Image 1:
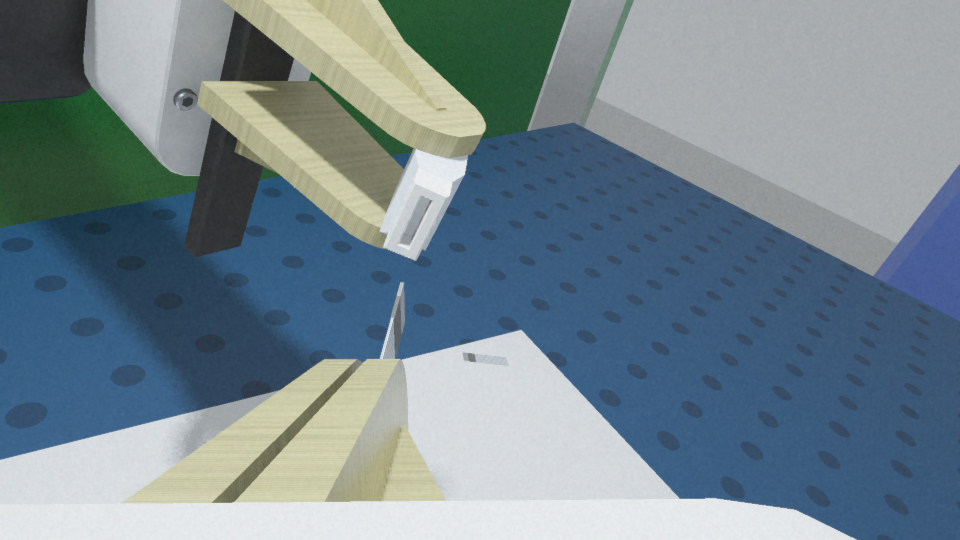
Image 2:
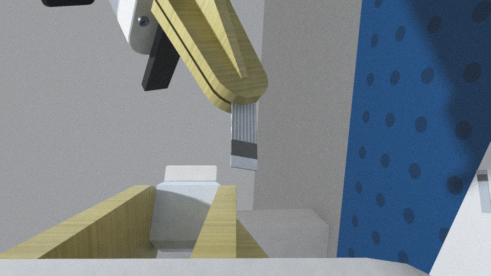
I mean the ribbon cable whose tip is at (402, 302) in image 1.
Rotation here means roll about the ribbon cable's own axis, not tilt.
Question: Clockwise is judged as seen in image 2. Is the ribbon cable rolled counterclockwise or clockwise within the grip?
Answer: Counterclockwise
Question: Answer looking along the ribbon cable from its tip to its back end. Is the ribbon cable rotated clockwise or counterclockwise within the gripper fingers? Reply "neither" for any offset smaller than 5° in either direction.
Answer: neither
